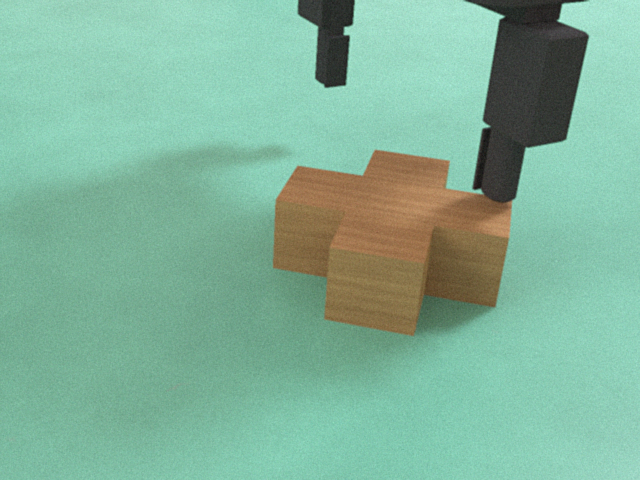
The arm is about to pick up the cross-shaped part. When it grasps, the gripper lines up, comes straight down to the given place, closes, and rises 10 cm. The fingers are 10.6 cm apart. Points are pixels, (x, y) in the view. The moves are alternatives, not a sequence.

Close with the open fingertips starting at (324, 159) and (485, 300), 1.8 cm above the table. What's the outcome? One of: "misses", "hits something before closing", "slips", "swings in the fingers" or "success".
success

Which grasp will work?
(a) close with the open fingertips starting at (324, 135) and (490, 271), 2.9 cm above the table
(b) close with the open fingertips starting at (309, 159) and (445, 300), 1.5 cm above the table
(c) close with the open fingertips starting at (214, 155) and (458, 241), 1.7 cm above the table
(b)

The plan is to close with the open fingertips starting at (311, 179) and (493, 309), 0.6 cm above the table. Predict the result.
It's held firmly, and lifts cleanly.

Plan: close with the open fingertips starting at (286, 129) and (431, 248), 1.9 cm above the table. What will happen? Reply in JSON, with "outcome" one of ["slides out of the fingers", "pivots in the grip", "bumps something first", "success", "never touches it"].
{"outcome": "bumps something first"}

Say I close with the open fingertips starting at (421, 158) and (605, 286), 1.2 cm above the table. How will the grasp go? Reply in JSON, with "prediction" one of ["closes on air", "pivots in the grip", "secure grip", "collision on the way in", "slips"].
{"prediction": "closes on air"}

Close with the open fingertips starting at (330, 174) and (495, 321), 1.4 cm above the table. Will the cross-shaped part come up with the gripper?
Yes

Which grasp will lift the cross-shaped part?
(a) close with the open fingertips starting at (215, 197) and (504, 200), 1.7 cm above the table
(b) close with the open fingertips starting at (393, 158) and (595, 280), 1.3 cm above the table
(a)
